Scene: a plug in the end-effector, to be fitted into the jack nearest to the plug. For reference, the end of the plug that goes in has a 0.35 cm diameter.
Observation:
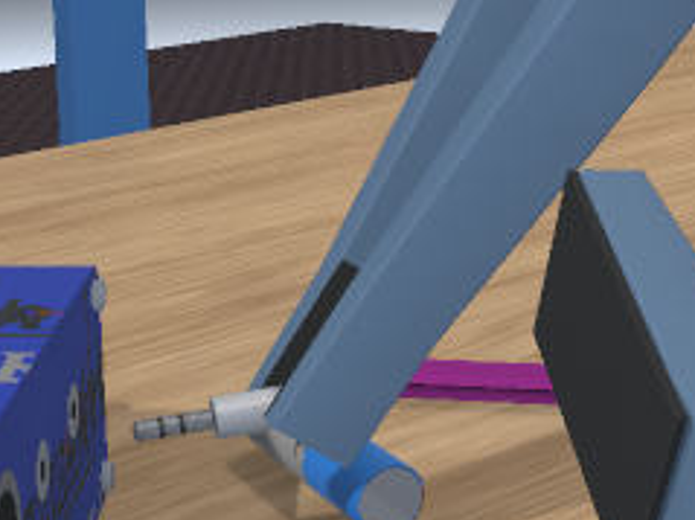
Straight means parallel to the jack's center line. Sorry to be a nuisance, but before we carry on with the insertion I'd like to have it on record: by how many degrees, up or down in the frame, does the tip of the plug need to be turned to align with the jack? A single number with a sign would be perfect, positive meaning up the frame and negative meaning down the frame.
+10°
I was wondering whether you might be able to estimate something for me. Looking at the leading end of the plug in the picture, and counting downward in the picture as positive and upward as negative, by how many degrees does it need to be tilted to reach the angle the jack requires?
-10°
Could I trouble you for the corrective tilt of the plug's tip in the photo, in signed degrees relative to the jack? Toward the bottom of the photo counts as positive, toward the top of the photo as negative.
-10°
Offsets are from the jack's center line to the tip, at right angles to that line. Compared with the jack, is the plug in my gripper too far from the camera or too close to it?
It's too close to the camera.
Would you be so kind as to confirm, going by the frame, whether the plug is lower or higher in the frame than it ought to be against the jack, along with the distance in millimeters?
Lower, 4 mm
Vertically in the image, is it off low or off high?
Low
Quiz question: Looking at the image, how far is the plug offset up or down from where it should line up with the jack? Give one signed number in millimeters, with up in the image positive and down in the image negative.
-4 mm
